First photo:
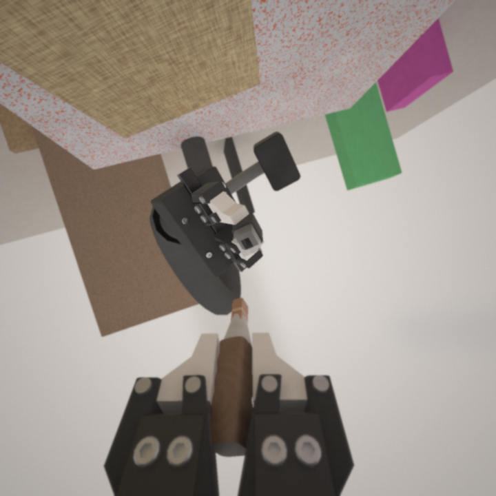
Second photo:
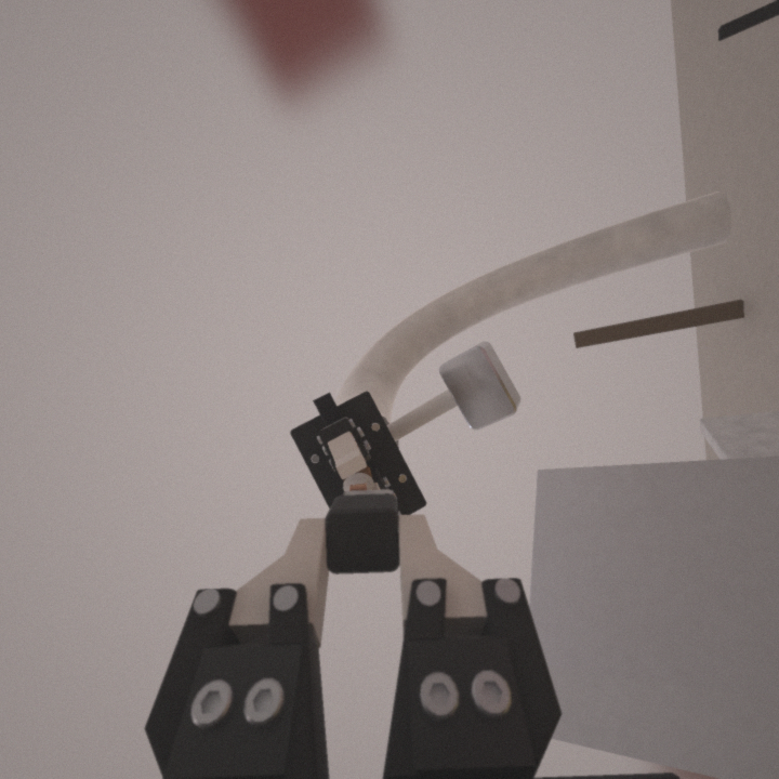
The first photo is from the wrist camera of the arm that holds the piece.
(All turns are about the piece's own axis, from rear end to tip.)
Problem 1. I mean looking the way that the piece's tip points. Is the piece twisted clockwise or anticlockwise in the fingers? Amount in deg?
22° anticlockwise
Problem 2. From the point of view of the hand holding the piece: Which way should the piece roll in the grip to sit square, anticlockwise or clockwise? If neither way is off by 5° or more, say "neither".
clockwise
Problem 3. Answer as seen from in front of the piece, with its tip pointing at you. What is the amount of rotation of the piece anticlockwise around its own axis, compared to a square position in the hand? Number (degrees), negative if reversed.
-22
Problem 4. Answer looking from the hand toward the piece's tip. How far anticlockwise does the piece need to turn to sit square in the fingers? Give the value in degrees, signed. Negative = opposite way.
-22
